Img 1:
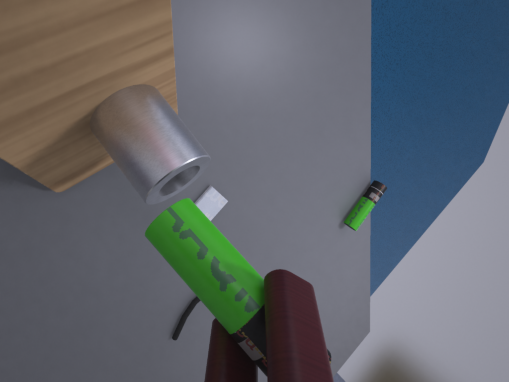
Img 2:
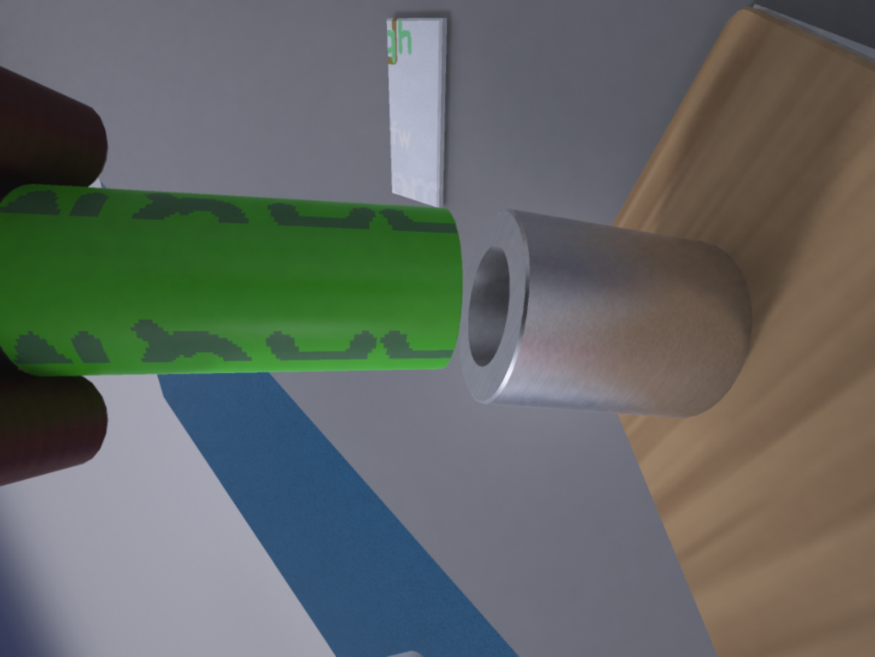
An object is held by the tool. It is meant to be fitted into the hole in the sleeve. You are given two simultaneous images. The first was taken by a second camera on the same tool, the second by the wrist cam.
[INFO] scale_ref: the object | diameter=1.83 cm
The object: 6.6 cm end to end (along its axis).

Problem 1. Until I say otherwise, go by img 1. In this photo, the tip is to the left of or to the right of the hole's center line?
left
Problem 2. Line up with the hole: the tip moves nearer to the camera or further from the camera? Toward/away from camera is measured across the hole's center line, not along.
further
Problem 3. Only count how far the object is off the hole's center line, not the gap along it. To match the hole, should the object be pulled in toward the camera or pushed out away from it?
Pushed out
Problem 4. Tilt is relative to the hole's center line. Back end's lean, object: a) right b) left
a
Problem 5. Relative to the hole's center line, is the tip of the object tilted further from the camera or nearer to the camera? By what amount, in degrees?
further, 4 degrees
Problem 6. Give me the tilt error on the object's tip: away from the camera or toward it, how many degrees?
Away from the camera, 4°
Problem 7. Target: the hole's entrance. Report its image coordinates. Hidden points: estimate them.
(179, 181)
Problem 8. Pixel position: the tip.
(168, 216)
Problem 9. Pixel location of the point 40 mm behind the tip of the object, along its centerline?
(251, 311)
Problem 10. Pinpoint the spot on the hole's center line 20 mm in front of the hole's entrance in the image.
(211, 222)
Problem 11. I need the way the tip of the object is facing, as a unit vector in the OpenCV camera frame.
[-0.69, -0.72, 0.13]
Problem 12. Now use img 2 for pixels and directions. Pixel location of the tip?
(443, 289)
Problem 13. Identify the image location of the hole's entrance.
(486, 306)
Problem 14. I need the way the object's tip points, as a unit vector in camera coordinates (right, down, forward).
[0.97, 0.00, 0.23]
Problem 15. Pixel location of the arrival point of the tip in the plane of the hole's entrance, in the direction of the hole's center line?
(532, 300)
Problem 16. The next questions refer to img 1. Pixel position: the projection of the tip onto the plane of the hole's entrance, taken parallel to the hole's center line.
(148, 190)
